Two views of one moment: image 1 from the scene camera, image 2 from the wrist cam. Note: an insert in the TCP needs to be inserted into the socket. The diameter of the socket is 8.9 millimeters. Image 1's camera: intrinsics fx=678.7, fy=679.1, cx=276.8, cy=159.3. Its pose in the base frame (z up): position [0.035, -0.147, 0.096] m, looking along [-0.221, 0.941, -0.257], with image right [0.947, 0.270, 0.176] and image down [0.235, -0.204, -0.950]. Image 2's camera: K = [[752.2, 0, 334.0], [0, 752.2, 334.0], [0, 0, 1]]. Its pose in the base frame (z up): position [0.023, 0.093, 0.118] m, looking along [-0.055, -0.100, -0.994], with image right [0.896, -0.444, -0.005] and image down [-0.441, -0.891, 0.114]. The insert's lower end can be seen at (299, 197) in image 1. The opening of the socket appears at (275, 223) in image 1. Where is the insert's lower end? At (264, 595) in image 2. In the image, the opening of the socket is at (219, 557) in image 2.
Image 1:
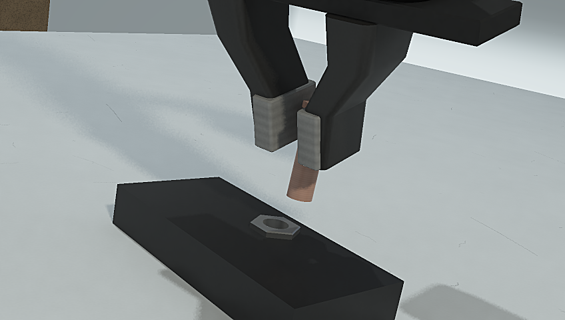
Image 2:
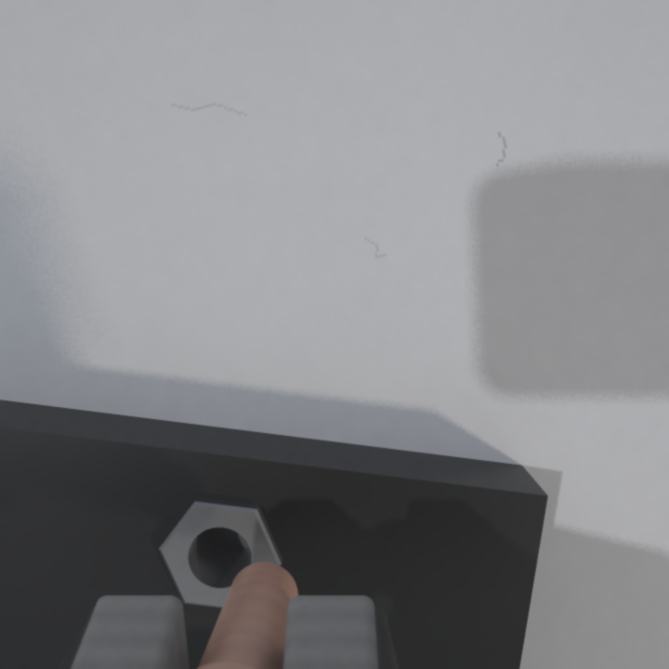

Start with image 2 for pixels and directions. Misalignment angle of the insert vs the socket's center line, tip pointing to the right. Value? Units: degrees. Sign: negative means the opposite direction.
2
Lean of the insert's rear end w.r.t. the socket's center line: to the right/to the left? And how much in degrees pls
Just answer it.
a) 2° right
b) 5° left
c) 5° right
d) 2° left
d
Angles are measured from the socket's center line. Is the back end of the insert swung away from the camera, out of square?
No
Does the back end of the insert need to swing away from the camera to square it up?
Yes
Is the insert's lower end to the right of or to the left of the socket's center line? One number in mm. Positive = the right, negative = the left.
7.0
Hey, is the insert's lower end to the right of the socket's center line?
Yes
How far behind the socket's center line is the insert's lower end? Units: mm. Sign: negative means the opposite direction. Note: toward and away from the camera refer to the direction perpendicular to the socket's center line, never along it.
-2.3
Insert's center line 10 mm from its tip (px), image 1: (306, 168)
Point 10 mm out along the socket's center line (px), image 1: (281, 195)
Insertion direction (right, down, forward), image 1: [-0.18, 0.95, 0.26]
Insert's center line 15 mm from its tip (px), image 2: (248, 651)
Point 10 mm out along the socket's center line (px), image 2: (207, 590)
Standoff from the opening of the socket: 11.9 mm
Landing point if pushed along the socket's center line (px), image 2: (272, 556)
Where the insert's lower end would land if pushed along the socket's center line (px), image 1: (292, 231)
